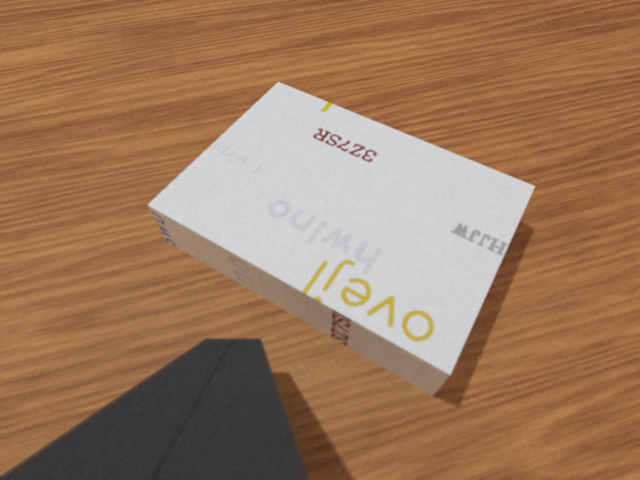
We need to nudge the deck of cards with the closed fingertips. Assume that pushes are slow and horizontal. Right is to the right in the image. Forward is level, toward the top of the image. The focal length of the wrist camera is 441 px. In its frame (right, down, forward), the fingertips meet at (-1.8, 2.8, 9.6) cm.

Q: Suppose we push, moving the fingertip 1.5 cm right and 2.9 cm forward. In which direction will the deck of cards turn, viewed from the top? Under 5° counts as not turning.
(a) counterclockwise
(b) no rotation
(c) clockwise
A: b

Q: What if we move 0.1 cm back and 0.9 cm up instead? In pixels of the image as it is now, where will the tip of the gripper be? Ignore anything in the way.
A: (228, 358)
